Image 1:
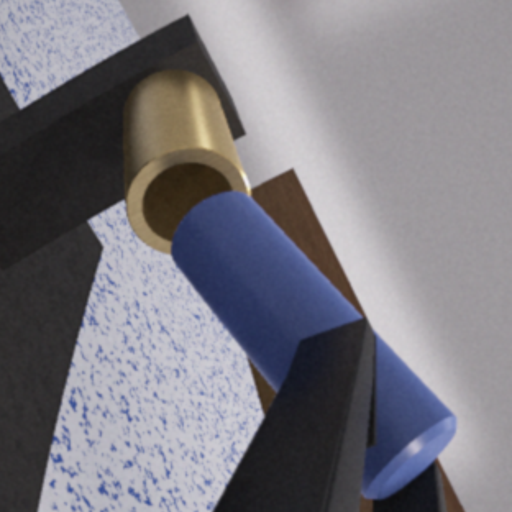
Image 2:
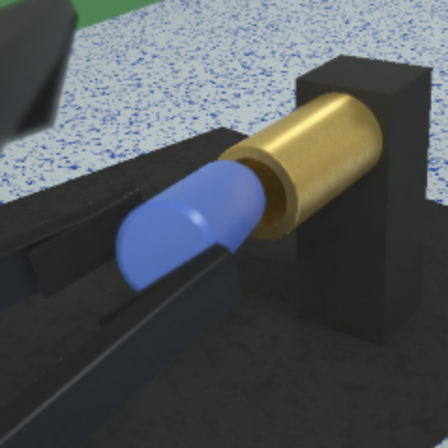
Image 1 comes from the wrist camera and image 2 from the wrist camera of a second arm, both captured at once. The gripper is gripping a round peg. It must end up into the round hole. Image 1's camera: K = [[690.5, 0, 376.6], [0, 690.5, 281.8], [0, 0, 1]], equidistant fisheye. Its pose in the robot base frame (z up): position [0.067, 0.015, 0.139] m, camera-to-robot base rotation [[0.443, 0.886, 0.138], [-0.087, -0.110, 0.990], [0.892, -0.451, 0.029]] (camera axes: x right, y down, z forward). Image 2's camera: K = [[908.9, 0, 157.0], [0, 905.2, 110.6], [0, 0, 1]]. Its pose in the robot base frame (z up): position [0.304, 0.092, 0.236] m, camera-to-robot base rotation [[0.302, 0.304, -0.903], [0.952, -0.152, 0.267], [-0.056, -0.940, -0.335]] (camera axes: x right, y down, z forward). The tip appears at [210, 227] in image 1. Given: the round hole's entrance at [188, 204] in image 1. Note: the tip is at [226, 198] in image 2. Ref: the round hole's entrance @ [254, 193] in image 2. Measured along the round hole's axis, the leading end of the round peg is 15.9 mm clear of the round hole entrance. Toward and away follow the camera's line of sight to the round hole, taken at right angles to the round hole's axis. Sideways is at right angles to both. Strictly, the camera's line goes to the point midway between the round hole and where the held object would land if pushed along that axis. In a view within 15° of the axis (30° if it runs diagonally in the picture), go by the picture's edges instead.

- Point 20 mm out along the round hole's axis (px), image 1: [196, 245]
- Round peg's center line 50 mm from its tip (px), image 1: [334, 372]
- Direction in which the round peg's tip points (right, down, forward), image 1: [-0.64, -0.66, 0.39]
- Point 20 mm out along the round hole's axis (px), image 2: [219, 216]
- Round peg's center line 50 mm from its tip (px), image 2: [190, 230]
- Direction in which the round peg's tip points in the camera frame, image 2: [0.26, -0.08, 0.96]
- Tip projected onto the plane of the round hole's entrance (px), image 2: [253, 181]
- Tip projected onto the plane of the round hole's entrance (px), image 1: [203, 196]
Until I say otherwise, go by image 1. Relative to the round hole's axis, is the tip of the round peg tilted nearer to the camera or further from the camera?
Nearer
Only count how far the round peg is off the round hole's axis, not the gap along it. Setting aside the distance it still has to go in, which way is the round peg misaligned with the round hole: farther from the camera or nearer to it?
Nearer
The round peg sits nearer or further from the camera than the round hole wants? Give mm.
Nearer, 1 mm.
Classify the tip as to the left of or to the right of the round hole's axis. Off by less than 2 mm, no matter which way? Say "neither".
Right
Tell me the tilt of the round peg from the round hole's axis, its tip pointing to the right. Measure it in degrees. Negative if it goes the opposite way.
-22
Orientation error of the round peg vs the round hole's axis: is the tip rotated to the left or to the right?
Left
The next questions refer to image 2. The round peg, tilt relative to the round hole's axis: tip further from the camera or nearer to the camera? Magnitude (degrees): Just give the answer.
Further, 28°
